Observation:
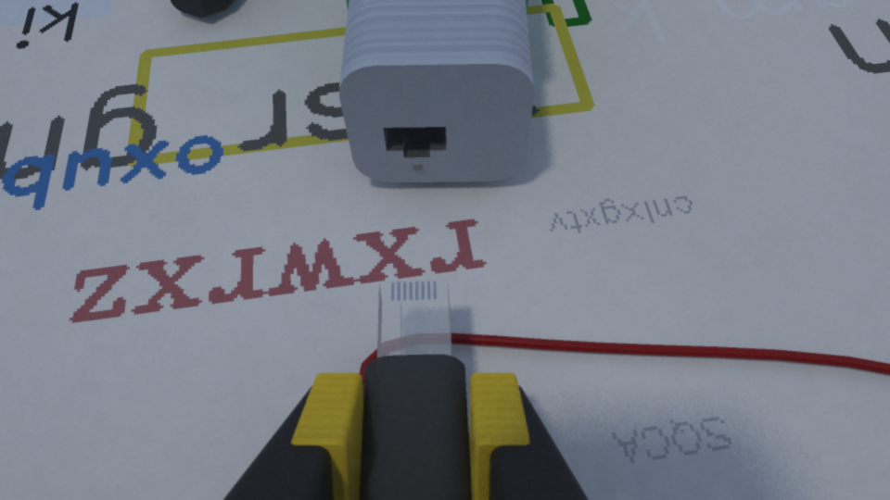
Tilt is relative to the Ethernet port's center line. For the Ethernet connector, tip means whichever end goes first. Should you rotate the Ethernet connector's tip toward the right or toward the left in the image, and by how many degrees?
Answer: Toward the right, 1.7°
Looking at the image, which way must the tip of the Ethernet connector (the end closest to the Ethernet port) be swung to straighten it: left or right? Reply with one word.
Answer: right
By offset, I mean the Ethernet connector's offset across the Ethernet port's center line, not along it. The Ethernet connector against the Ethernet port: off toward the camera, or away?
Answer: away
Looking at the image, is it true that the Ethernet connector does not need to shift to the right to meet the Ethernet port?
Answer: Yes
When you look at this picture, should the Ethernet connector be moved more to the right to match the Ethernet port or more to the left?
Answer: left
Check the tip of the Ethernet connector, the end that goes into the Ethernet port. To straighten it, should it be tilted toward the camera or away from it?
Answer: Toward the camera
